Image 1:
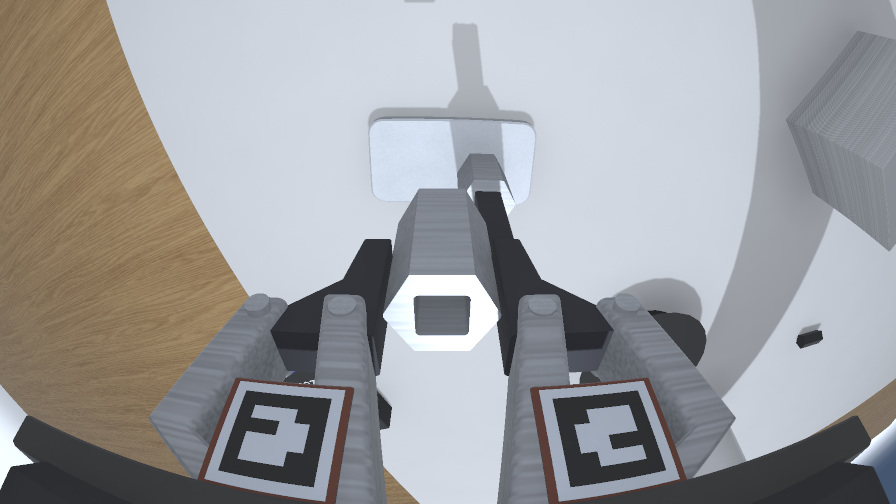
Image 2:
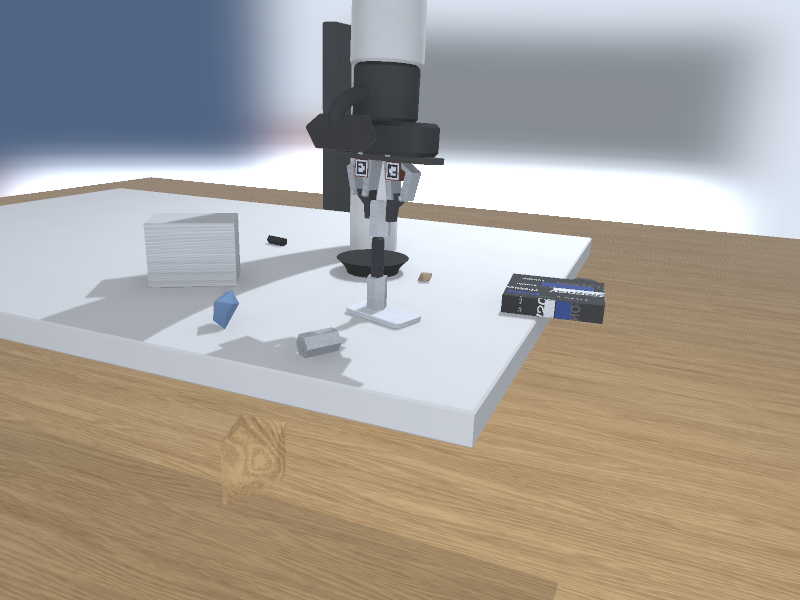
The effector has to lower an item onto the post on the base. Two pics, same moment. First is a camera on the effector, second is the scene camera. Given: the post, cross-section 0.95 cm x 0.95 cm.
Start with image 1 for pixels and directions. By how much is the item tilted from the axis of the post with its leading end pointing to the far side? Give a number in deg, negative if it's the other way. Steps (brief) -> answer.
Leading end at [442, 222]
30 mm back along its center line: [442, 304]
If it were straight, that would be at [439, 297]
The difference has a component of 7.0 px to the far side
At about 4.27 px/mm, that's 7.0 / 4.27 = 1.6 mm
Its tail end leans asin(1.6 / 30) = 3° that way, so its leading end points to the near side
Final answer: -3

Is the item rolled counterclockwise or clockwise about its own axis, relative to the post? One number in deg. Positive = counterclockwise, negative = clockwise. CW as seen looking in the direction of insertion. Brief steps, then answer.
Across its leading end, its midline runs from [401, 222] to [483, 222]
Matched to the post, that would run from [401, 221] to [483, 223]
So it's rolled about 1° counterclockwise
Final answer: 1

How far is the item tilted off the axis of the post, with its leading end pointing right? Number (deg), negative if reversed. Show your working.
Leading end at [442, 222]
30 mm back along its center line: [442, 304]
If it were straight, that would be at [439, 297]
The difference has a component of 1.5 px right
At about 5.42 px/mm, that's 1.5 / 5.42 = 0.3 mm
Its tail end leans asin(0.3 / 30) = 1° that way, so its leading end points left
Final answer: -1

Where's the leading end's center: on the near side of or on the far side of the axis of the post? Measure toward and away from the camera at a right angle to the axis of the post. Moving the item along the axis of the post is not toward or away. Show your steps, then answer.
Image 1: leading end at [442, 222], post at [499, 263]
Image 2: leading end at [379, 235], post at [378, 237]
Let g be the gap along the axis, d the offset away from image 1's camera, and s the offset to the right in image 1
s ≈ -14.0 mm
In image 1 it looks -12.7 mm out along the axis: 0.56 g + 0.82 d + 0.09 s = -12.7
In image 2 it looks 1.6 mm out along the axis: 0.98 g + 0.17 d + 0.12 s = 1.6
Solving: g = 6.5 mm, d = -18.4 mm
Final answer: near side
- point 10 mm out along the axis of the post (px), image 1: [503, 284]
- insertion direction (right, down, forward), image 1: [0.02, -0.53, 0.85]
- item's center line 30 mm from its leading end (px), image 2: [380, 204]
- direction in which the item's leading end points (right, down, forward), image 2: [-0.05, 0.97, 0.25]
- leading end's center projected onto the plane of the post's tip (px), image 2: [379, 241]
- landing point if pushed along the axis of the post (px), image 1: [442, 211]

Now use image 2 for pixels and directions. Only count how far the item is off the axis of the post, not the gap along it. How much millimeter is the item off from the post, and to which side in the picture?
1.3 mm to the right

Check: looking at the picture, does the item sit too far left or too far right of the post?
Too far right

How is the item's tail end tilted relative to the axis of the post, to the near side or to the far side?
far side
